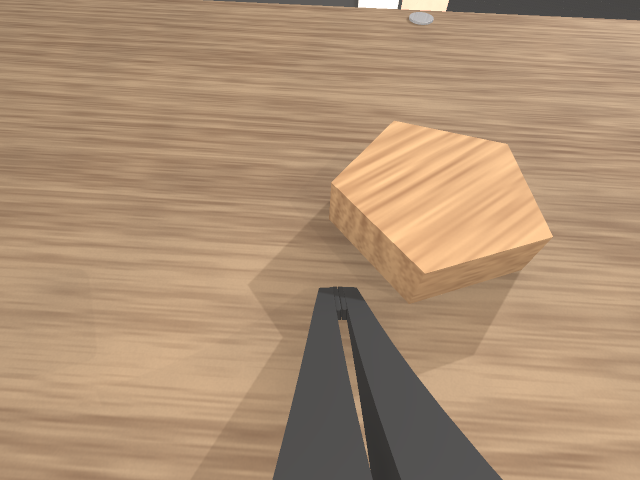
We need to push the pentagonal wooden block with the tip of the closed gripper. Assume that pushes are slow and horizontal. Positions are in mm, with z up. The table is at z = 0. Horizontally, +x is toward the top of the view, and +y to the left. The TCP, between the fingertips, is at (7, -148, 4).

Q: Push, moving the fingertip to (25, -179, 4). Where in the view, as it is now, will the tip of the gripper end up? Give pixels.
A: (411, 253)

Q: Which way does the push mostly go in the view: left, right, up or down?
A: right

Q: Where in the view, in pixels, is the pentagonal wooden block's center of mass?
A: (432, 203)

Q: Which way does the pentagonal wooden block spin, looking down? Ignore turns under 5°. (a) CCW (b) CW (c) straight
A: a
